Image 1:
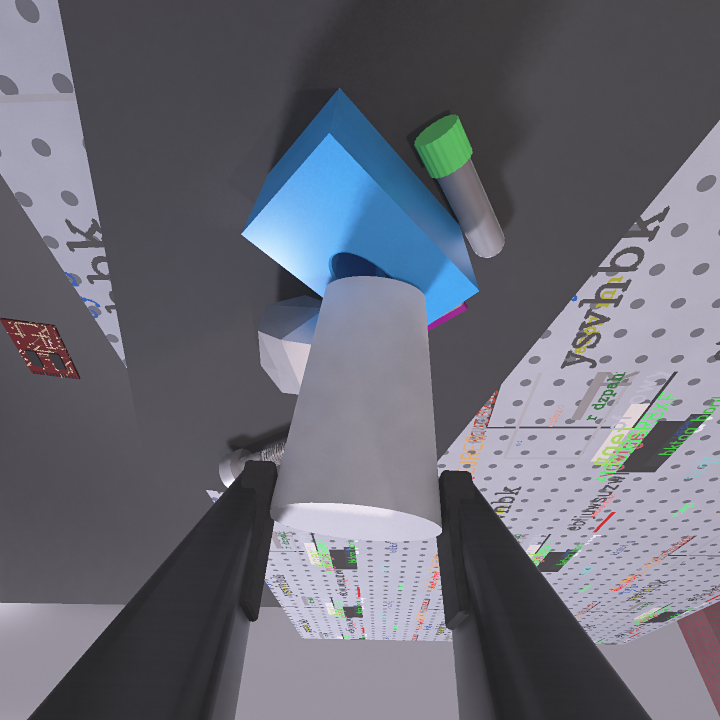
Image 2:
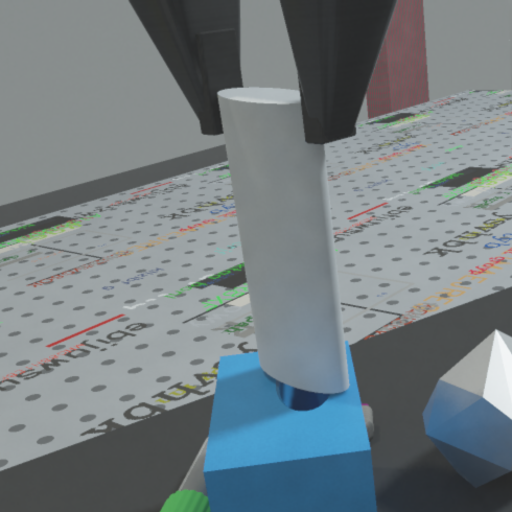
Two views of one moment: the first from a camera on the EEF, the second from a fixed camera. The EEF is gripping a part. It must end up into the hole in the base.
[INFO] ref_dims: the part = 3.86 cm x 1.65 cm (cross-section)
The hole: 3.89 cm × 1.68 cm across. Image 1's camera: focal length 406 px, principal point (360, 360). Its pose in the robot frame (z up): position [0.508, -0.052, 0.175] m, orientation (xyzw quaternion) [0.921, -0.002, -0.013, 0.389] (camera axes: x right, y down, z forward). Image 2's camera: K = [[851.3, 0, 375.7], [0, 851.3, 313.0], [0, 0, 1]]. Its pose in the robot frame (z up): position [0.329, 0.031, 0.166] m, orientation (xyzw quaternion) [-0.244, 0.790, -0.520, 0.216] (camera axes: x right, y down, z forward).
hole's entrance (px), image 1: (371, 288)
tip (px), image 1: (375, 295)
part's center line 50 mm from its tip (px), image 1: (366, 391)
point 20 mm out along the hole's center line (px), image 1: (371, 322)
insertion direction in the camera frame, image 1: [0.02, -0.72, 0.70]
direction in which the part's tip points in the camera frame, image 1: [0.08, -0.68, 0.73]
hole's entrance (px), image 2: (304, 381)
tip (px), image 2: (303, 372)
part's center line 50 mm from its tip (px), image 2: (284, 228)
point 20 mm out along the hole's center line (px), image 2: (297, 325)
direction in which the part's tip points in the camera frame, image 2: [0.08, 0.90, 0.44]
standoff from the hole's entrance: 2.4 mm
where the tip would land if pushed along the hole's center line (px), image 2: (303, 379)
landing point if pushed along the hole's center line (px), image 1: (375, 291)
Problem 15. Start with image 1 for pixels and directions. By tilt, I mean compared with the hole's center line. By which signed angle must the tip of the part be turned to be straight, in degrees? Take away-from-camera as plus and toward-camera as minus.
-3.1°
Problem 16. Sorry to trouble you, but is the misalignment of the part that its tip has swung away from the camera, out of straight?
Yes
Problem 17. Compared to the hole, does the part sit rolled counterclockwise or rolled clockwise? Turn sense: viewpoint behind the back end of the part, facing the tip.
counterclockwise
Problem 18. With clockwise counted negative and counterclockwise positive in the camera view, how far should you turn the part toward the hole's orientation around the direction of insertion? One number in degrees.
-41.6°
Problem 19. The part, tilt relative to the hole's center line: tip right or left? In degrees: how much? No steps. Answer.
right, 3.1°
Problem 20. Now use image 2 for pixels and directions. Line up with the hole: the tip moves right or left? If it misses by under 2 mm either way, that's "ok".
ok
